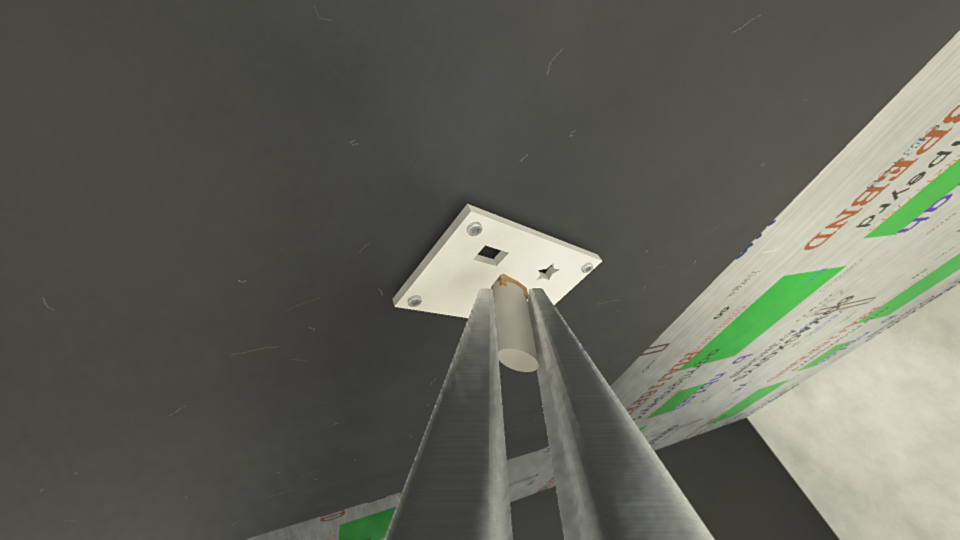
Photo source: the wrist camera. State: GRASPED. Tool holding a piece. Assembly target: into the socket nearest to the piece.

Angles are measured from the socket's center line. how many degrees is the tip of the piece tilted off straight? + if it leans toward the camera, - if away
-22°
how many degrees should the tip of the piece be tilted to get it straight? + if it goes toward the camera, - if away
+22°
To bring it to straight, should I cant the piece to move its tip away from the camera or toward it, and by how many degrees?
Tip toward the camera, 22°
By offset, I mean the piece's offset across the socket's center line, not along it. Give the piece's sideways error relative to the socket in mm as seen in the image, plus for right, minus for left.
+1.5 mm
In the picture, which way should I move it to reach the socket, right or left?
left
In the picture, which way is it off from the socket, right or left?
right
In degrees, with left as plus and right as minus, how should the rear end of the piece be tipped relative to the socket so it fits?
-11°
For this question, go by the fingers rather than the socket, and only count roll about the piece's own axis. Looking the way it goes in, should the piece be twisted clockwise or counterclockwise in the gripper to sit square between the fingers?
It should be twisted counterclockwise in the gripper.
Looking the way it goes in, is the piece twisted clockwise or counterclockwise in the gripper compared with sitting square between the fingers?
It's twisted clockwise in the gripper.
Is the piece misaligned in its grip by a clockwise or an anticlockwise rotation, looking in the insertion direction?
Clockwise
